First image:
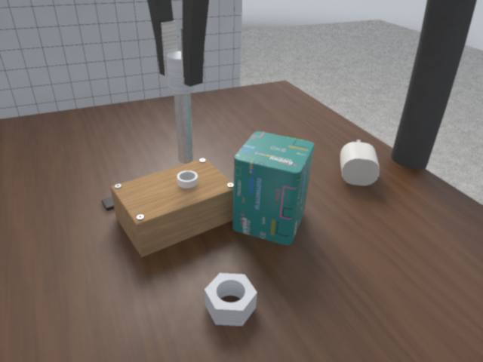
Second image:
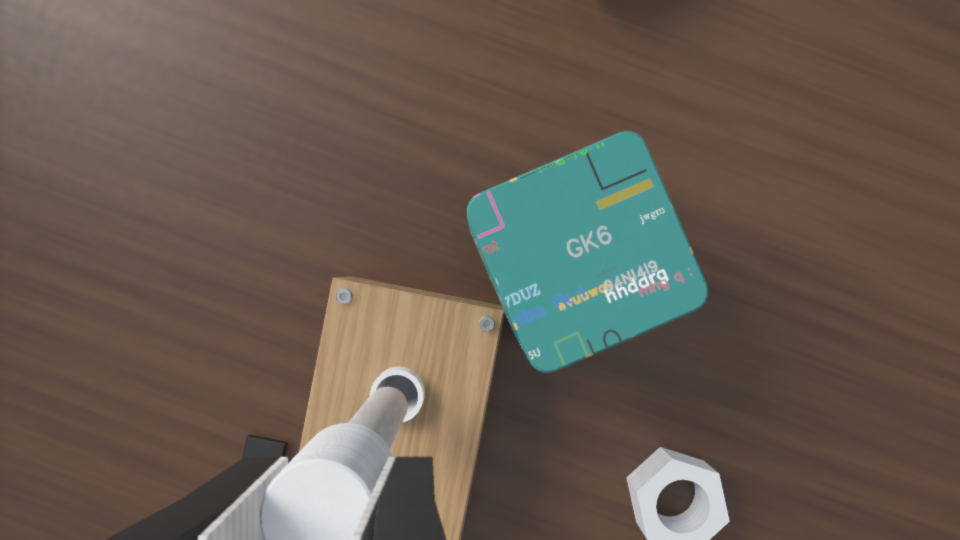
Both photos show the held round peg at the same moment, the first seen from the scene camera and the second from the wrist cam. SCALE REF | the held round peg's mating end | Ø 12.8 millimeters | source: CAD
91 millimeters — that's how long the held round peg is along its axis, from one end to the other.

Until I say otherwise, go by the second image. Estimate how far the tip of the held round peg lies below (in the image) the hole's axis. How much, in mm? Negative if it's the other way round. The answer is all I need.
0

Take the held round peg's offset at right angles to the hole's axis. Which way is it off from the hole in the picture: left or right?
Left

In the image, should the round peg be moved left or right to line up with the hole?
Right

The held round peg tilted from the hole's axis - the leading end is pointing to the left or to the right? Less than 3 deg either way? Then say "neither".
neither
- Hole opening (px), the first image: [187, 176]
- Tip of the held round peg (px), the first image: [185, 160]
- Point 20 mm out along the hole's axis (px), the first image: [186, 156]
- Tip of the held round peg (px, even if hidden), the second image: [387, 406]
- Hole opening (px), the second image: [396, 396]
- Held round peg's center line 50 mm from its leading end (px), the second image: [359, 451]
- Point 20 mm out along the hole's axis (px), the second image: [388, 409]
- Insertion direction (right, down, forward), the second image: [0.00, 0.00, 1.00]
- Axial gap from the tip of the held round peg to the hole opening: 16 mm
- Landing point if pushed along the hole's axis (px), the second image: [394, 396]
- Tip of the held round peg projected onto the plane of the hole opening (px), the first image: [186, 175]
